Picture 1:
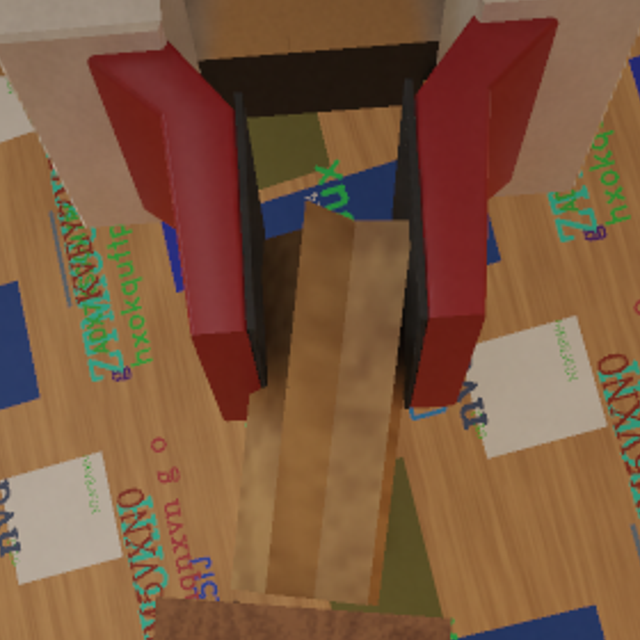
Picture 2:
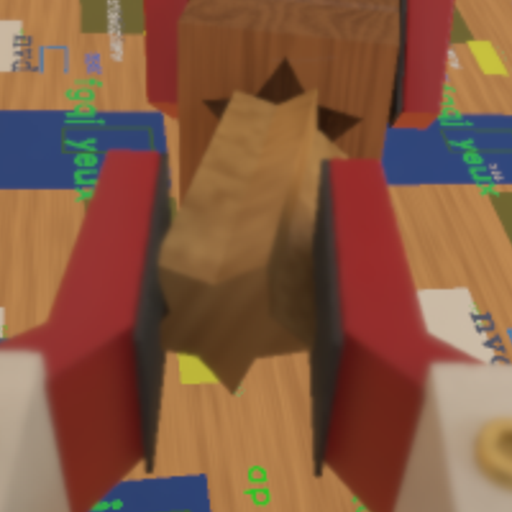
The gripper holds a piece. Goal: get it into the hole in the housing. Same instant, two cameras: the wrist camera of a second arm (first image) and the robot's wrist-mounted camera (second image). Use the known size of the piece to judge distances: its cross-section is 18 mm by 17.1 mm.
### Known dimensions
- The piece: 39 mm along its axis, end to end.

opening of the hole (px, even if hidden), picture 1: (310, 612)
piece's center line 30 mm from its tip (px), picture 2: (239, 269)
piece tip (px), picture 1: (308, 598)
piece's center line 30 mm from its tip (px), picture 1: (337, 330)

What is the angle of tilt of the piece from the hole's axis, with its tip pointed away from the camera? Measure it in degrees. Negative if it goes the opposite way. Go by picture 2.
2.7

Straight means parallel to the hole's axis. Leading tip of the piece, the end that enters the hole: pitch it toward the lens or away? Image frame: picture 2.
Toward the lens

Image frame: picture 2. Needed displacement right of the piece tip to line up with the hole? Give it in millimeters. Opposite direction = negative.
-0.4

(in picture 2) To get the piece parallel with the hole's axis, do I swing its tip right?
no

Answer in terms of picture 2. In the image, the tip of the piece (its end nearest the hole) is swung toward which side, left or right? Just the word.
right
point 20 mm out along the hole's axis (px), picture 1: (323, 438)
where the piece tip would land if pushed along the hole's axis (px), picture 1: (307, 612)
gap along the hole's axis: 1.6 mm
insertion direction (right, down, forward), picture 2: [0.12, -0.55, 0.82]

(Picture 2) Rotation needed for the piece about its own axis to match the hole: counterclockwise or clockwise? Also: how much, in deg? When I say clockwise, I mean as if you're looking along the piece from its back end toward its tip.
counterclockwise, 26.0 deg

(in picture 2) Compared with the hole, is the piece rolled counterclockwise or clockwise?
clockwise
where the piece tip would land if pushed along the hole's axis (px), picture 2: (283, 133)
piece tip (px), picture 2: (281, 139)
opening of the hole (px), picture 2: (280, 132)

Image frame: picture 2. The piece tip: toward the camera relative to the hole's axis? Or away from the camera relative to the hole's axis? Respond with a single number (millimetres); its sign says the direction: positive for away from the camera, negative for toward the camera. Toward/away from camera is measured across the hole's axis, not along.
0.1
